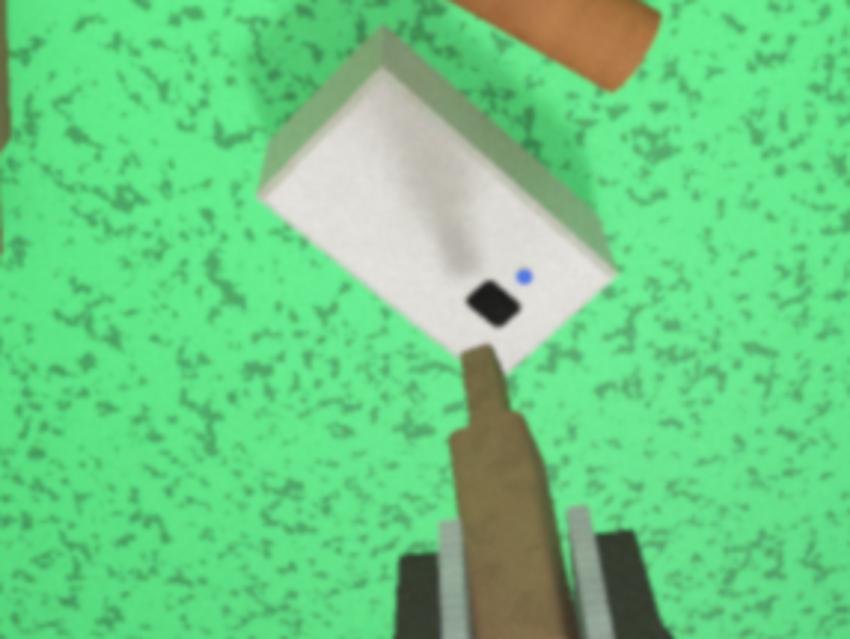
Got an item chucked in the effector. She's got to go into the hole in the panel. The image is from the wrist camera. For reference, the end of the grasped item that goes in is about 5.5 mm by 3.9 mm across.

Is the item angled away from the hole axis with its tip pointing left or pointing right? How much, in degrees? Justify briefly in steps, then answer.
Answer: Tip at (482, 364)
30 mm back along its center line: (512, 545)
If it were straight, that would be at (504, 537)
The difference has a component of 6.7 px right
At about 10.98 px/mm, that's 6.7 / 10.98 = 0.6 mm
Its back end leans asin(0.6 / 30) = 1° that way, so its tip points left
Final answer: 1° left
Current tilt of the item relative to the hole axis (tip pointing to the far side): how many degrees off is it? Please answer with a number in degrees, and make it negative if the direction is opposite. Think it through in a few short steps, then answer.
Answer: Tip at (482, 364)
30 mm back along its center line: (512, 545)
If it were straight, that would be at (504, 537)
The difference has a component of 8.4 px to the far side
At about 8.14 px/mm, that's 8.4 / 8.14 = 1.0 mm
Its back end leans asin(1.0 / 30) = 2° that way, so its tip points to the near side
Final answer: -2
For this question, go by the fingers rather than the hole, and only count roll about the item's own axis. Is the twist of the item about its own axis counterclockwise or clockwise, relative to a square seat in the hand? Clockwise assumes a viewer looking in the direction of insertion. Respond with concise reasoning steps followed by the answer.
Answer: Across its tip, its midline runs from (466, 370) to (499, 358)
Square in the fingers, that would run from (465, 366) to (500, 362)
So it's rolled about 15° counterclockwise
Final answer: Counterclockwise
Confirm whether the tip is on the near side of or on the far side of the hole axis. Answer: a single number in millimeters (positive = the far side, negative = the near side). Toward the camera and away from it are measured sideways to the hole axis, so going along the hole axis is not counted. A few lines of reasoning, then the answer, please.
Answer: Tip at (482, 364), hole at (493, 304)
Gap along the axis ≈ 11.4 mm
Pushed straight in, it lands at (476, 313)
Its miss has a component of 7.1 px to the far side
Scale that way ≈ 7.24 px/mm
Offset = 7.1 / 7.24 = 1.0 mm
Final answer: 1.0
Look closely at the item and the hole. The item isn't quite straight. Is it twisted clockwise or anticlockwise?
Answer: clockwise
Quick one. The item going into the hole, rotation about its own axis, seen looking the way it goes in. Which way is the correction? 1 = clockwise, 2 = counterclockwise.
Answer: 2
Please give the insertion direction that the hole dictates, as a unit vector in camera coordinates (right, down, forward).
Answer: [-0.06, -0.33, 0.94]
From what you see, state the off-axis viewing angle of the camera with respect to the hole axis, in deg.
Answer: 30
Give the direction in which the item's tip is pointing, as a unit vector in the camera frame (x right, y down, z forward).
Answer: [-0.09, -0.36, 0.93]
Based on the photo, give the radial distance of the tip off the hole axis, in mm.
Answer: 2.4
